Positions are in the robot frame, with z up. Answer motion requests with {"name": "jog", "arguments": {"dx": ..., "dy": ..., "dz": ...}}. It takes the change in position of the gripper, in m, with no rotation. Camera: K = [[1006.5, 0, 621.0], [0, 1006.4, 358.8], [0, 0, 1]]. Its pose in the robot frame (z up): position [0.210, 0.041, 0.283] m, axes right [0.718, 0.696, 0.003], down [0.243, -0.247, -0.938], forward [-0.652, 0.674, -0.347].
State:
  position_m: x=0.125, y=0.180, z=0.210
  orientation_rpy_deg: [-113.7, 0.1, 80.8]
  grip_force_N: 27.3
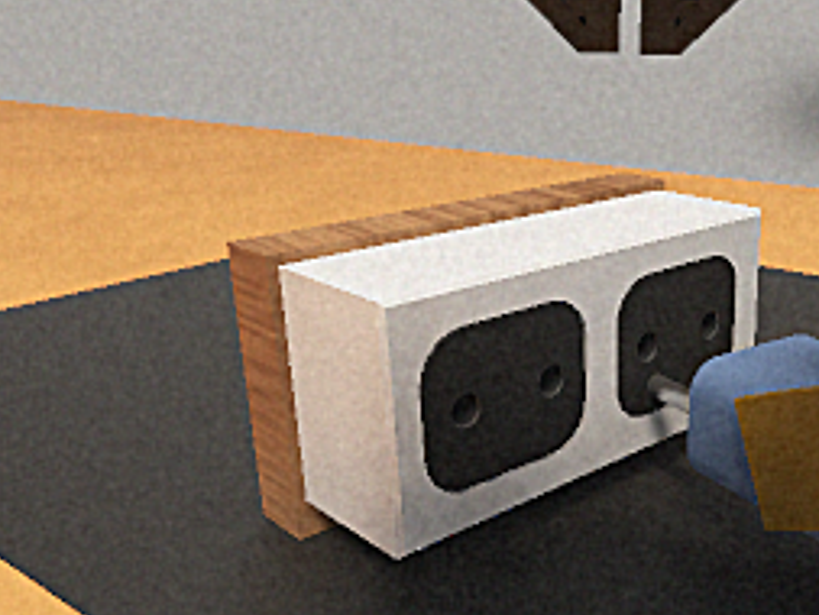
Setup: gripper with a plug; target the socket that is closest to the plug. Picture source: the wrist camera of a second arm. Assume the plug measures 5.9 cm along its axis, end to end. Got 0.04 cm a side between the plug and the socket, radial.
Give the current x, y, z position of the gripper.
x=0.125, y=0.180, z=0.210
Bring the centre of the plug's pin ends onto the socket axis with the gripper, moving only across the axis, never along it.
{"name": "jog", "arguments": {"dx": 0.000, "dy": 0.001, "dz": 0.007}}
